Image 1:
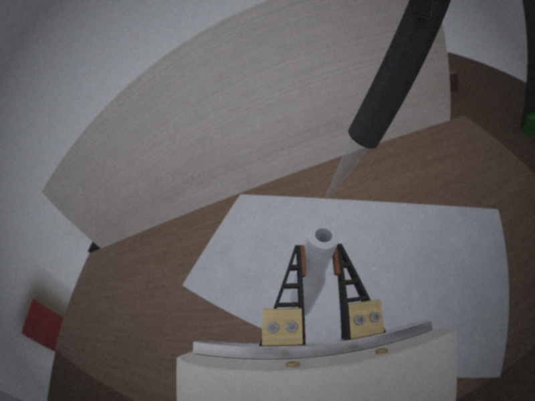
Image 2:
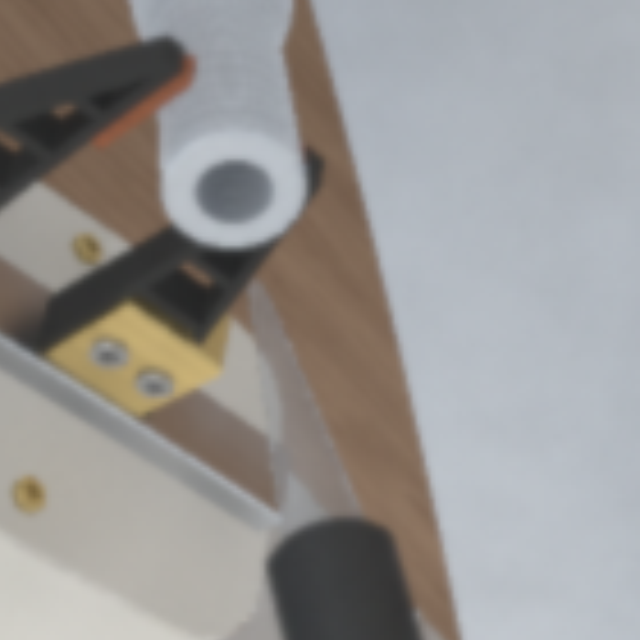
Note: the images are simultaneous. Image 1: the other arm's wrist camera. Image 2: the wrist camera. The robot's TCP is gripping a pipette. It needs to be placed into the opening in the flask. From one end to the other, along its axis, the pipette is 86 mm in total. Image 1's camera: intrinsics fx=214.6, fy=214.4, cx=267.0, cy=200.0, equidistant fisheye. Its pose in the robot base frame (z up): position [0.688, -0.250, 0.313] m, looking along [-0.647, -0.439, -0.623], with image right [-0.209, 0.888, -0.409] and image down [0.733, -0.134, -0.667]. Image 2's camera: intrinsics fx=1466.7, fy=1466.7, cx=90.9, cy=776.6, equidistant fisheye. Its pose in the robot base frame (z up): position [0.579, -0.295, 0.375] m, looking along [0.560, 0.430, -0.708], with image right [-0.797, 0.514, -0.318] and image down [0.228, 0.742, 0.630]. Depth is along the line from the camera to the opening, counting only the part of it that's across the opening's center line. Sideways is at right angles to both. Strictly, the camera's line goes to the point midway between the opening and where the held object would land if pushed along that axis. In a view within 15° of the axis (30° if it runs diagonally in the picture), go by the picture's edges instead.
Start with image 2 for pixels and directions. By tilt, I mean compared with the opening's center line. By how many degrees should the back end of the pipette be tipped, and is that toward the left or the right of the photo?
8°, toward the left.
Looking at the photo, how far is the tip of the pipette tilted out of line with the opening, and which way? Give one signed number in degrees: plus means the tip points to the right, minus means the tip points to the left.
-8°
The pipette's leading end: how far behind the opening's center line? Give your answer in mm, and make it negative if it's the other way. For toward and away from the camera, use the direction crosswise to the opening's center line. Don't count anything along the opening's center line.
-3.4
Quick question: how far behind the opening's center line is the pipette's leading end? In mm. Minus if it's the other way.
-3.4
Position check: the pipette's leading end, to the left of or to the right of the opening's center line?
Right
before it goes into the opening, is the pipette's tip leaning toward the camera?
yes
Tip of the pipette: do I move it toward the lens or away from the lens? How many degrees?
Away from the lens, 14°
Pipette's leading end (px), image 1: (326, 197)
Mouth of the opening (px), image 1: (323, 235)
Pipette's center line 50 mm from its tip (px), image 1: (393, 81)
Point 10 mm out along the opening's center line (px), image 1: (327, 220)
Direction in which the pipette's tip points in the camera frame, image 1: [-0.27, 0.68, 0.69]
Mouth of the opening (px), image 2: (234, 192)
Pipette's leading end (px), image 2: (254, 285)
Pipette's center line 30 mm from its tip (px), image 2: (334, 570)
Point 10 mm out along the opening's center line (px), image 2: (240, 249)
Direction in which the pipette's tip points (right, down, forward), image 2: [-0.17, -0.93, 0.33]
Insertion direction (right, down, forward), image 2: [0.01, -0.84, 0.54]
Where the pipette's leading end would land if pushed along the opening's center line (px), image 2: (240, 165)
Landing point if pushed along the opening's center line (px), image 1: (318, 230)
